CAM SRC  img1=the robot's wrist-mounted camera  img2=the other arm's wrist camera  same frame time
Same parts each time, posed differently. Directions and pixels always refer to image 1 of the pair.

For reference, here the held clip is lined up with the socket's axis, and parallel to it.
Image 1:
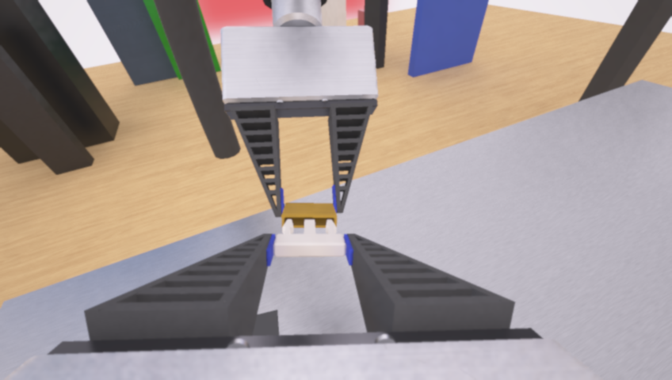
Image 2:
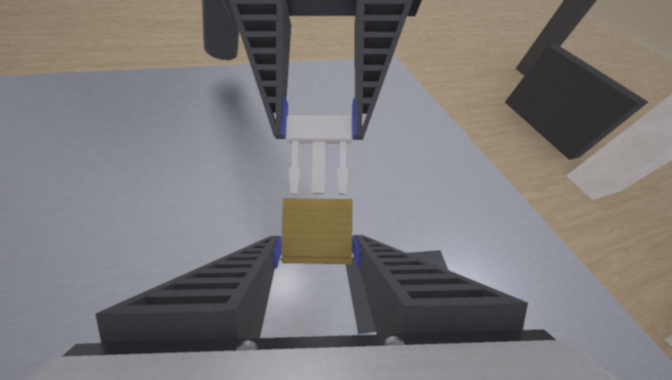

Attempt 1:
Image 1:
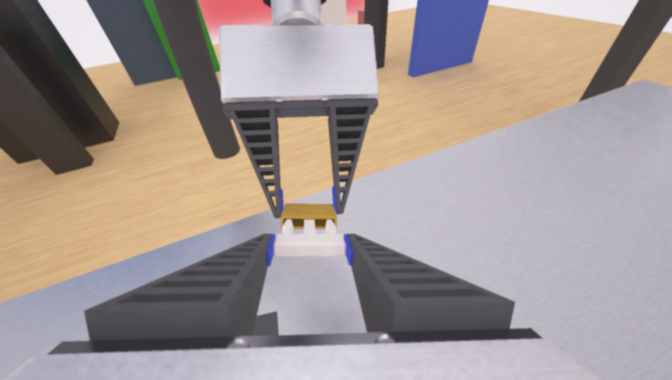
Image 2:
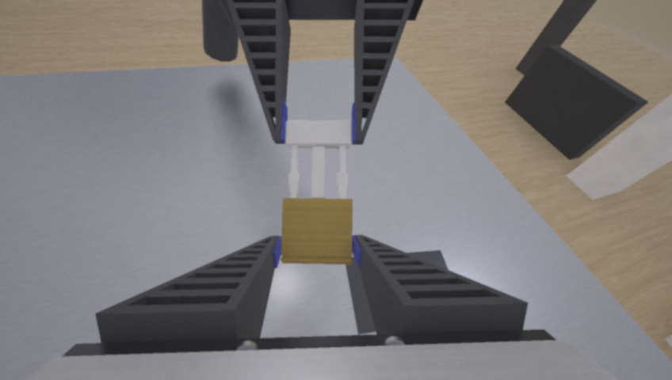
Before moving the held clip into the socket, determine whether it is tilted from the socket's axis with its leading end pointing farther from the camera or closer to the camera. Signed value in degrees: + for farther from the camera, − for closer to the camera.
0.0

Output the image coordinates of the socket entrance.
(309, 222)

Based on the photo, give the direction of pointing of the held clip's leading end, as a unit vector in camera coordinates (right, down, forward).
[-0.08, -0.22, 0.97]

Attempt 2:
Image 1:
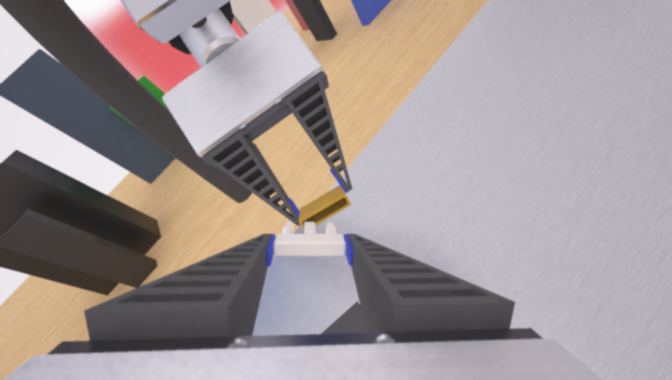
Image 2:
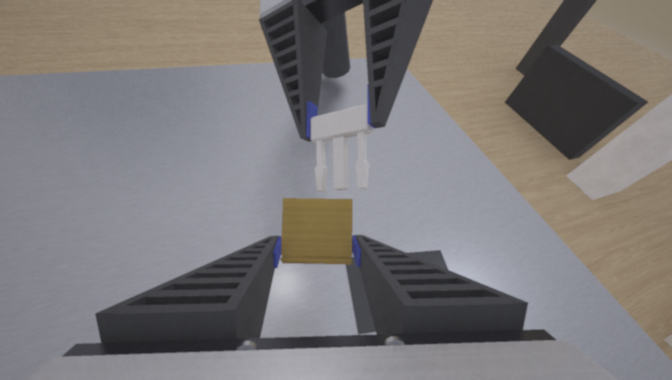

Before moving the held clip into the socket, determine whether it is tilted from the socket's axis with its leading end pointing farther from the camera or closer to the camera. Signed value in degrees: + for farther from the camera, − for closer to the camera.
2.6

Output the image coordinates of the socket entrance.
(325, 212)

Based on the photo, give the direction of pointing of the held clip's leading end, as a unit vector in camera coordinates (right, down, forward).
[-0.07, -0.17, 0.98]

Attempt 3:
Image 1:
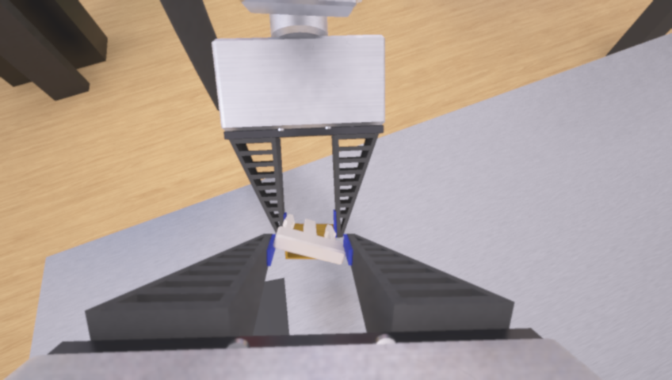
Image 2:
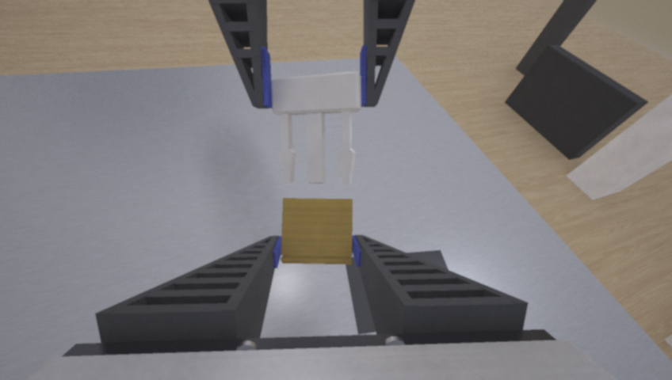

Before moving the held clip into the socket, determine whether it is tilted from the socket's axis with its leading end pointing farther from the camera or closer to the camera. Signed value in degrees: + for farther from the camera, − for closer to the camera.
16.5

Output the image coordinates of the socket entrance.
(310, 254)

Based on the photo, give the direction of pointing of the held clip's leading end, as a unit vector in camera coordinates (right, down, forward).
[-0.07, -0.22, 0.97]

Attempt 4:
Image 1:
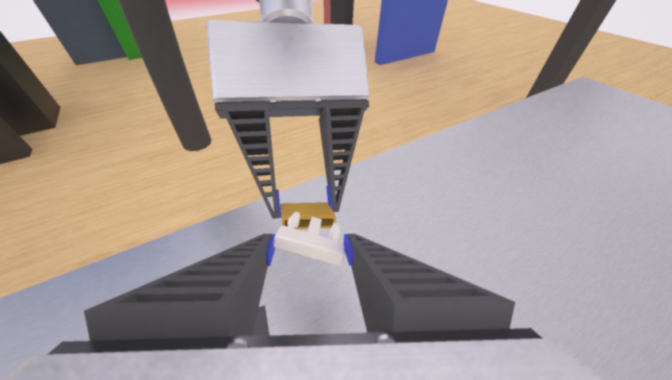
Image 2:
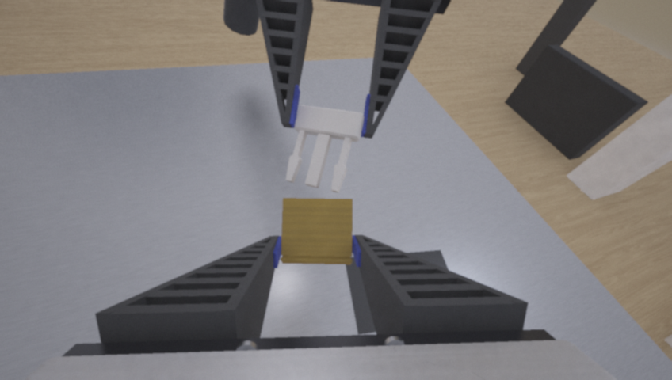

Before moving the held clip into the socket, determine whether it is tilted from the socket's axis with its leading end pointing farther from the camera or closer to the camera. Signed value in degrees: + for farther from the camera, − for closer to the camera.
4.8

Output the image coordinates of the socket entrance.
(309, 223)

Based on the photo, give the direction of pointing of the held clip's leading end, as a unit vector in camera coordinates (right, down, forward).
[0.04, -0.27, 0.96]

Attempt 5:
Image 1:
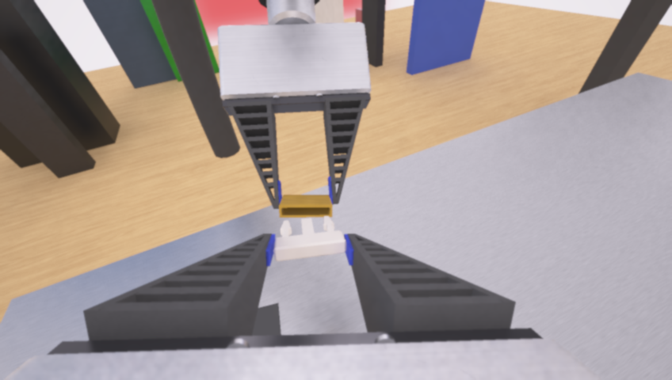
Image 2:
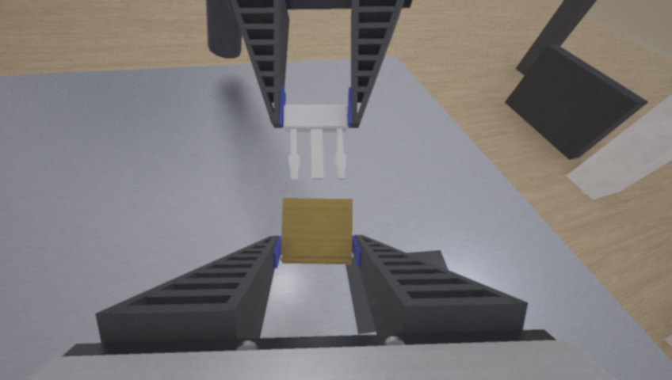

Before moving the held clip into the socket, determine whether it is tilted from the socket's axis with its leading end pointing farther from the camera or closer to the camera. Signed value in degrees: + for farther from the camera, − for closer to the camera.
-1.6

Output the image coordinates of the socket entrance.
(306, 211)

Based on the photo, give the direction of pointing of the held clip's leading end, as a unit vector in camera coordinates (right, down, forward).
[-0.13, -0.25, 0.96]
